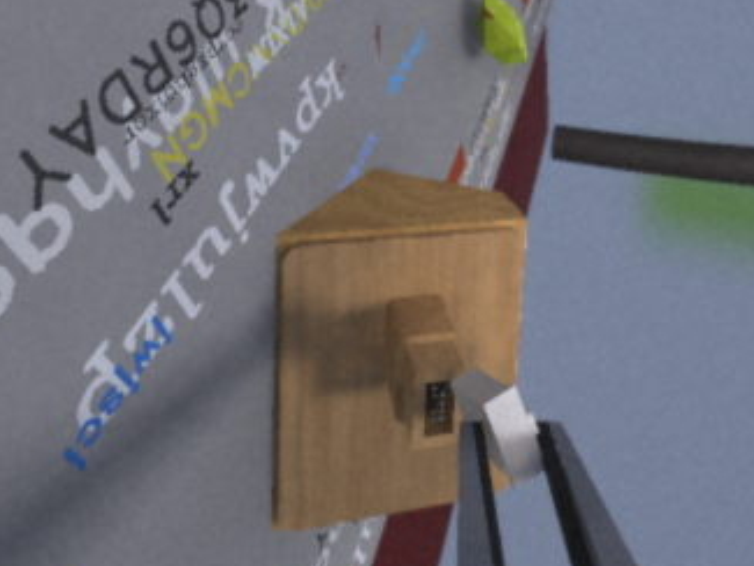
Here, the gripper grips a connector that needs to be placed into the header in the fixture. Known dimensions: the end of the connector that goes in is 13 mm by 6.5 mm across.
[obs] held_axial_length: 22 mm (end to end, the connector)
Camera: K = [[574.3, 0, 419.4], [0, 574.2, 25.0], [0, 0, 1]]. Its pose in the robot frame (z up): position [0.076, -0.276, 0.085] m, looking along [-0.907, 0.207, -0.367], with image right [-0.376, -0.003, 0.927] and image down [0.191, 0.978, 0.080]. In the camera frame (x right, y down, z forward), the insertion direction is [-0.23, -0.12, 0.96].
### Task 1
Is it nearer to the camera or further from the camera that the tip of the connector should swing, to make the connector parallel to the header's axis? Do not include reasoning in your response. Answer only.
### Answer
nearer
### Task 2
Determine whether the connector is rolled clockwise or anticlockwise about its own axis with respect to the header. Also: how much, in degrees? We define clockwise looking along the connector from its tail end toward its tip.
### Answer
anticlockwise, 19°
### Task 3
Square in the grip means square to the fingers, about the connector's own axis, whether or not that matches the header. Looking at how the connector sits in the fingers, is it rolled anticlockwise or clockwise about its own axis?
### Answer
anticlockwise
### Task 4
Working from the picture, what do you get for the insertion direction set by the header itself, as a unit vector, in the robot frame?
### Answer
[-0.81, 0.08, -0.58]
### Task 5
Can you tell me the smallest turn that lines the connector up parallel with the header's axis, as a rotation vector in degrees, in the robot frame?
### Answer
[-15, 4, 21]
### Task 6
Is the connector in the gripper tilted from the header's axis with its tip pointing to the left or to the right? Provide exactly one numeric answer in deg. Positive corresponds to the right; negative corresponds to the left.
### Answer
-12
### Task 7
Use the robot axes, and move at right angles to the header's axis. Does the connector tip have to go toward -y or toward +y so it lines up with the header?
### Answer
+y
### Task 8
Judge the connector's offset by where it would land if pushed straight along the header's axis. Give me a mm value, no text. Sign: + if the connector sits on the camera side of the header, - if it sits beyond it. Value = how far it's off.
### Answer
3.4
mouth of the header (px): (439, 408)
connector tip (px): (473, 404)
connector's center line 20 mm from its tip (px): (510, 432)
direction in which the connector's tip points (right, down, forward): [-0.27, 0.33, 0.90]
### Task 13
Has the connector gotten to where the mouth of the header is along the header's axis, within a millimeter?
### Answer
no
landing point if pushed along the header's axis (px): (463, 381)
